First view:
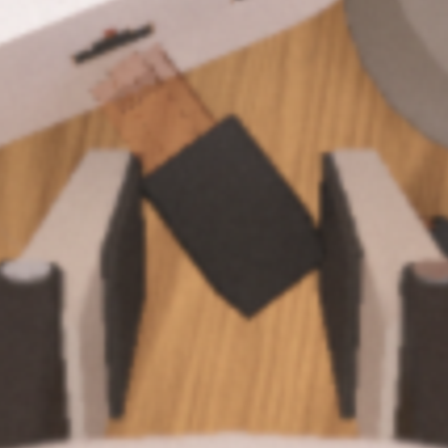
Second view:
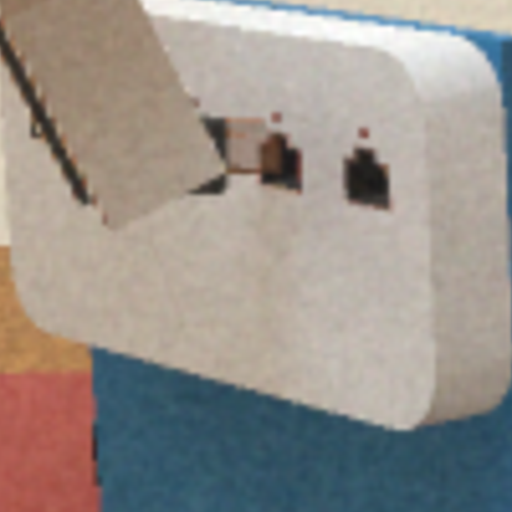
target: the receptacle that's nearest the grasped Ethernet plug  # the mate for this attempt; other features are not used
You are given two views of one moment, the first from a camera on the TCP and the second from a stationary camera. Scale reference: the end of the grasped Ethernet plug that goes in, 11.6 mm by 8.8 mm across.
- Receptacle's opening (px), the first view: (113, 44)
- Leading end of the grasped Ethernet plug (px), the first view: (126, 71)
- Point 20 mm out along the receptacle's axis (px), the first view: (165, 171)
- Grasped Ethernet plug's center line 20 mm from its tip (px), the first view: (209, 184)
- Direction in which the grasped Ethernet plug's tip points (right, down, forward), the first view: [-0.59, -0.74, 0.30]
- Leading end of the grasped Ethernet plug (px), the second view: (254, 150)
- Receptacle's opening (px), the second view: (280, 166)
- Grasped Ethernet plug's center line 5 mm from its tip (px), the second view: (234, 151)
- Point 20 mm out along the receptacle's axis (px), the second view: (183, 182)
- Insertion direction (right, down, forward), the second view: [0.78, -0.16, 0.61]
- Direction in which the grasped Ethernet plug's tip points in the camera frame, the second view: [0.61, -0.06, 0.79]
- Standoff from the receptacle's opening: 0.0052 m
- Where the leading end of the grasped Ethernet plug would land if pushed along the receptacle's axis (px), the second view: (279, 146)
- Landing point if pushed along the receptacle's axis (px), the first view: (112, 38)

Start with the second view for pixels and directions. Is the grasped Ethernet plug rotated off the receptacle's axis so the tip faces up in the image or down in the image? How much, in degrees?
Down, 4.5 deg

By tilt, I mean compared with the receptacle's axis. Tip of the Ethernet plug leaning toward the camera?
No

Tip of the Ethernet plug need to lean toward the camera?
Yes

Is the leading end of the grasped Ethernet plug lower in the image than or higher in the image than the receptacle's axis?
Higher

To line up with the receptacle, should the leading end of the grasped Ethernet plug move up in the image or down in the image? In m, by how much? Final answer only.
Down, 0.0035 m
